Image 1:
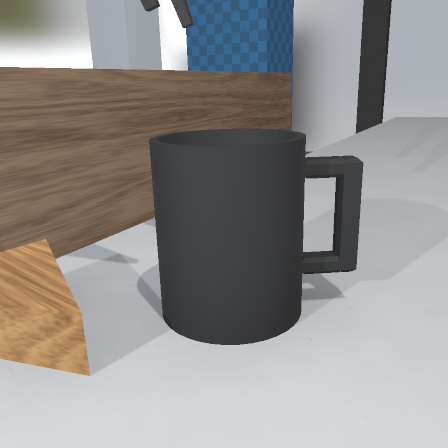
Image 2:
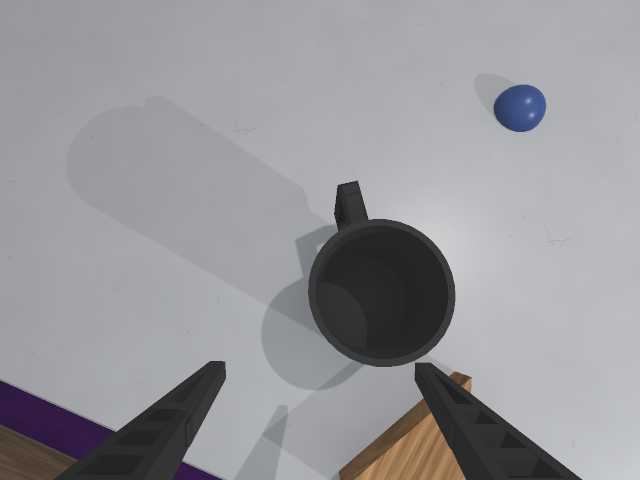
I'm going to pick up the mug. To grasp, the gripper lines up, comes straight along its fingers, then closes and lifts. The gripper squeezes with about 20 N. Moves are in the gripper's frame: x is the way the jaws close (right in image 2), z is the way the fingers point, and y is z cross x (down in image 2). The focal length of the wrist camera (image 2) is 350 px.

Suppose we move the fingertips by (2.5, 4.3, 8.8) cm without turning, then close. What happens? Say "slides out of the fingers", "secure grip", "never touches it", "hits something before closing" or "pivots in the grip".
never touches it

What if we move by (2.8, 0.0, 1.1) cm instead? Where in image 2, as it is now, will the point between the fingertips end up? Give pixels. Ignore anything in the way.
(399, 356)

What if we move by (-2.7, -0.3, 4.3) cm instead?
(258, 316)
